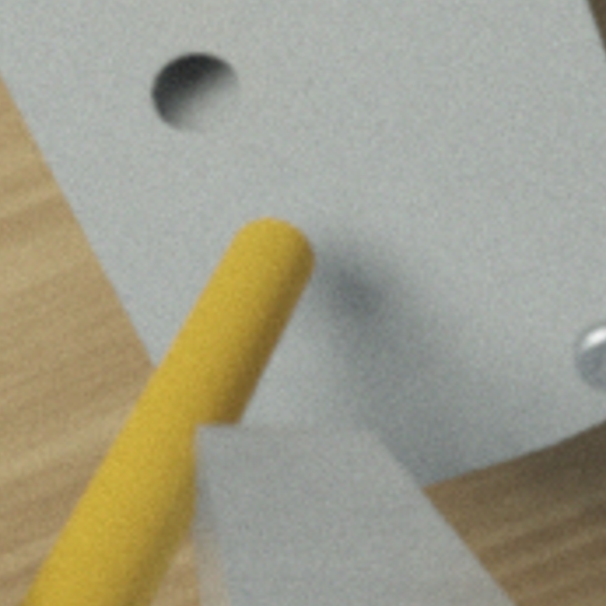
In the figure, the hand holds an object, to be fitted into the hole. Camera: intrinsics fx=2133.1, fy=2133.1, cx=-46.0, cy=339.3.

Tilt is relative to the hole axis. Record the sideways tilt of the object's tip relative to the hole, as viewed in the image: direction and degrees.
Right, 15°
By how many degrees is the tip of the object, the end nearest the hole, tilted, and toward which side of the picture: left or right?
15° to the right
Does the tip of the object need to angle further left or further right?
Further left
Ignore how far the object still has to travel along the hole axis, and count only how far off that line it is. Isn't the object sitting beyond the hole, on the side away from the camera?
Yes
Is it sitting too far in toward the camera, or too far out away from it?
Too far out away from it
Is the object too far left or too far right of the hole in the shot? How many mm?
Right, 3.4 mm
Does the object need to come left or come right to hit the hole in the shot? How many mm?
Left, 3.4 mm
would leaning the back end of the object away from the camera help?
yes
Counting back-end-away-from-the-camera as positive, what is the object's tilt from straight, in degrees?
-9 degrees
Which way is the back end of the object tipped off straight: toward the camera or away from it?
The back end is tipped toward the camera.
